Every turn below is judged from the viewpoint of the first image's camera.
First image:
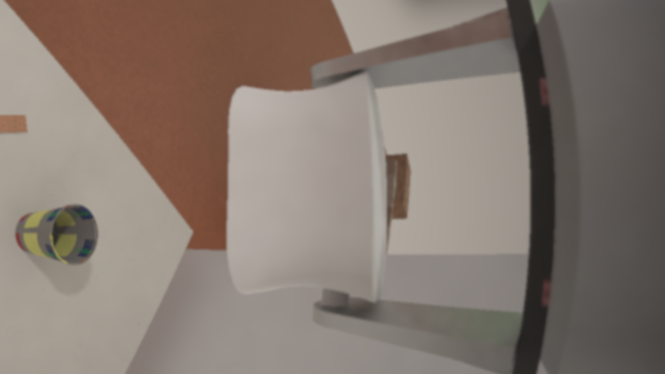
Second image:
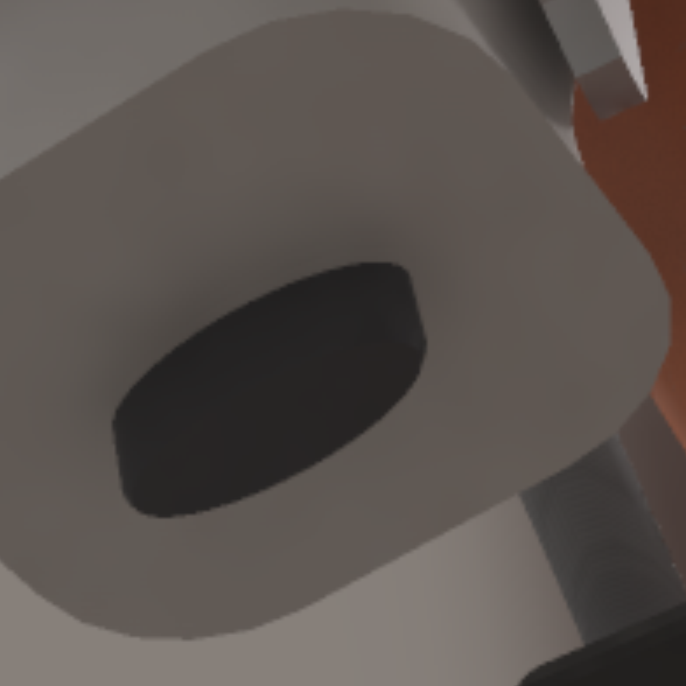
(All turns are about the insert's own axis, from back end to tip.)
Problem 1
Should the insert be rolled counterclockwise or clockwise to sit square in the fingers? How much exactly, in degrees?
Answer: counterclockwise, 8 degrees
